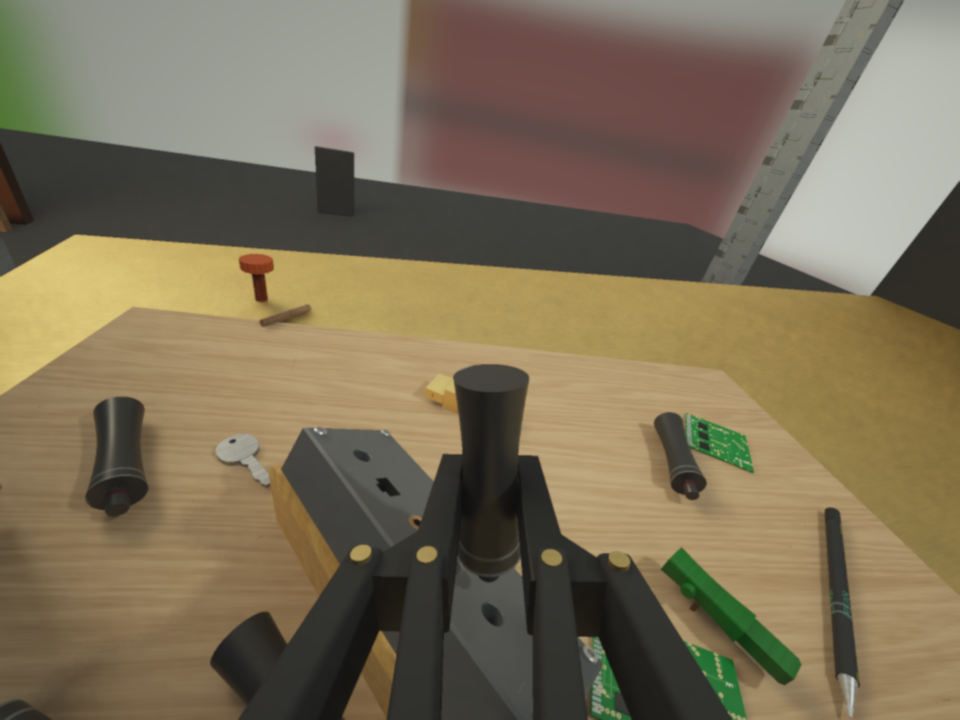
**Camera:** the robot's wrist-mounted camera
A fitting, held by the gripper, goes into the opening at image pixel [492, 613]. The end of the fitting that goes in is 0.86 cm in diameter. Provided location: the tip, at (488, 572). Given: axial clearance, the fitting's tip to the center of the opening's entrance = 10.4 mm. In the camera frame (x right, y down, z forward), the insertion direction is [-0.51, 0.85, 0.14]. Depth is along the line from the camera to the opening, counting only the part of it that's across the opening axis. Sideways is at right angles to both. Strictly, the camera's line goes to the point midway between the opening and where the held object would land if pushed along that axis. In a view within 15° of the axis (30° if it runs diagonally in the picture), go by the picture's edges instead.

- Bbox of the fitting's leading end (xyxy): [477, 563, 500, 582]
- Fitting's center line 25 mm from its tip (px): (489, 516)
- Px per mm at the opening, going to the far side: 1.8
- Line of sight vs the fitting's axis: 42°
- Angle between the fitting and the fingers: 90°
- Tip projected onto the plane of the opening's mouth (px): (474, 594)
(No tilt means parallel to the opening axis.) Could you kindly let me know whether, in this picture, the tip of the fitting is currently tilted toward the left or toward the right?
The tip is tilted toward the right.
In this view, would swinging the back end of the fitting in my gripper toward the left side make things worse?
Yes
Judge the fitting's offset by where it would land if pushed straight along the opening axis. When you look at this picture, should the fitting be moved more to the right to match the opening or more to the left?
right
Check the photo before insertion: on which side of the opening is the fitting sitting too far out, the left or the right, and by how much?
The left, 8.9 mm
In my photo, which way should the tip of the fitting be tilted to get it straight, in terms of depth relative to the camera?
Toward the camera
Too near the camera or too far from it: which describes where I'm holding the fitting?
Too far from it.
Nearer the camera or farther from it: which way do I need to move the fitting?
Nearer the camera.
